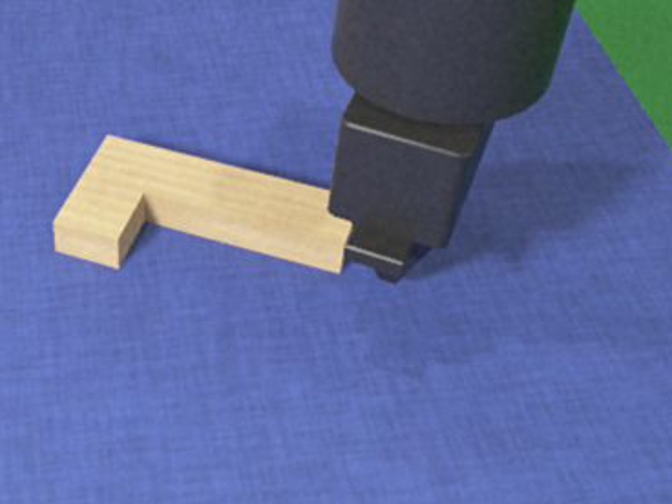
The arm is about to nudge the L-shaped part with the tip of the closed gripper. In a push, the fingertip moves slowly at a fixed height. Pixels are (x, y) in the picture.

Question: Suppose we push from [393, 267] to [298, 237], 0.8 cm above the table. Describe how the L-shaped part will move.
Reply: It slides along with almost no turn.
